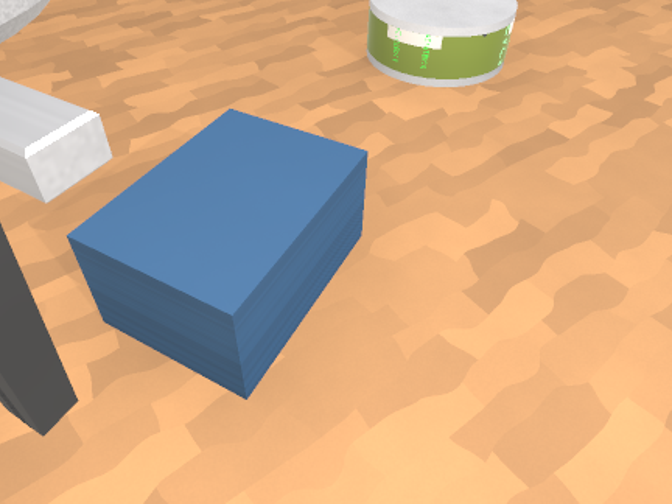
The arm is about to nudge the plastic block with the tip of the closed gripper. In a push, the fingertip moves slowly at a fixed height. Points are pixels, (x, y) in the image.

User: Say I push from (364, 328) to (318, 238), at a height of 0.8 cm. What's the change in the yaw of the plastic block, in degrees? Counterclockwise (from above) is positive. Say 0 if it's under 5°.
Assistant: 25
